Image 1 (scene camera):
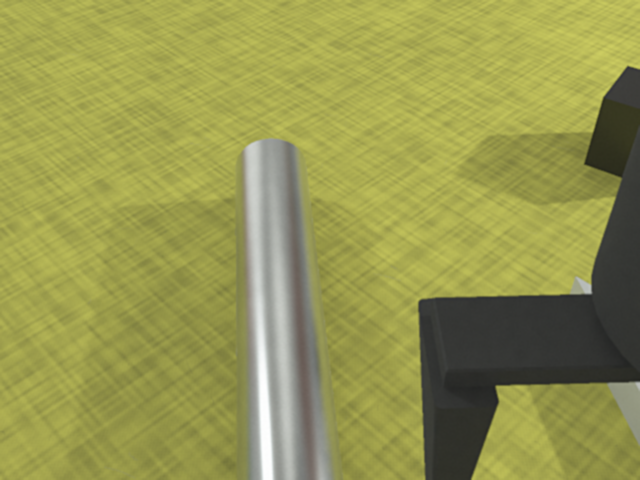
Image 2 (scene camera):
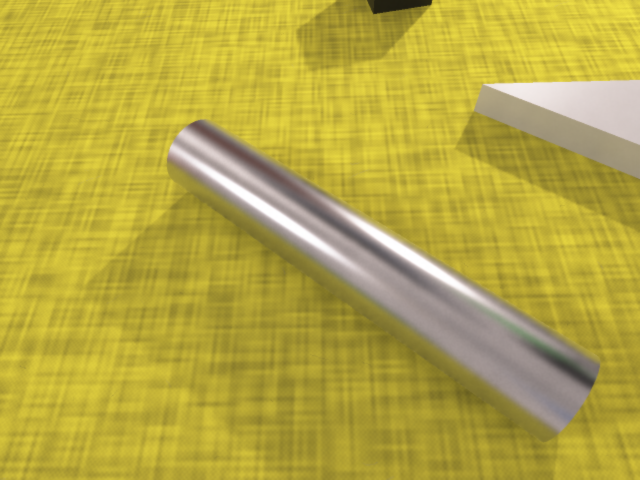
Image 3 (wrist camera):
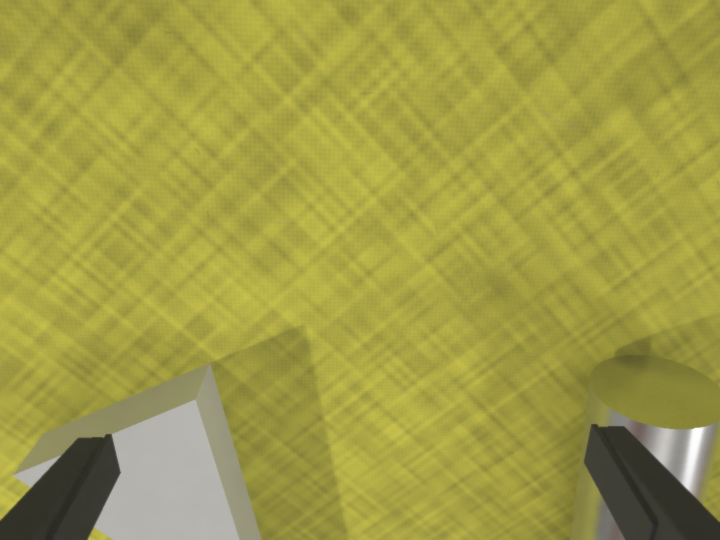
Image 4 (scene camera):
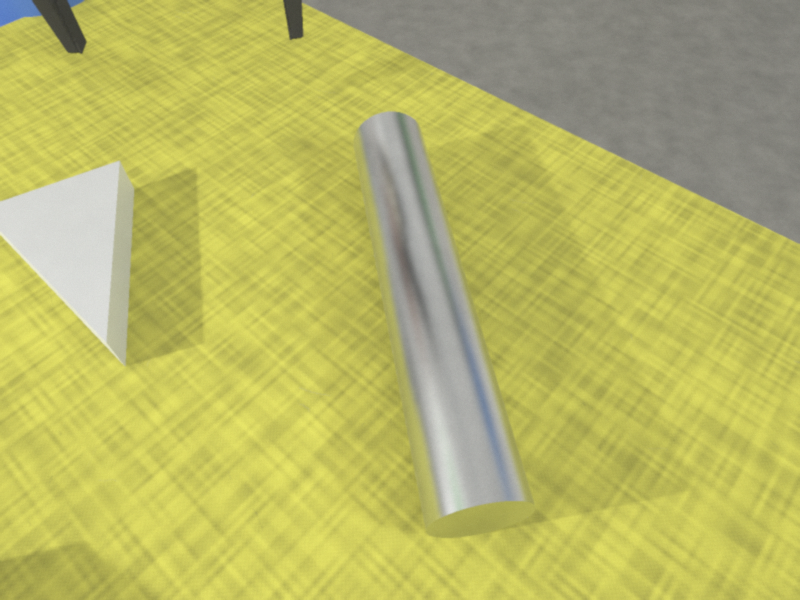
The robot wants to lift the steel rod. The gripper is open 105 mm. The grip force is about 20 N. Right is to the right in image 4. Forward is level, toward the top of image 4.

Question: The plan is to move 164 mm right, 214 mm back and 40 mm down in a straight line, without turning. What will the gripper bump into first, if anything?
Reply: Nothing
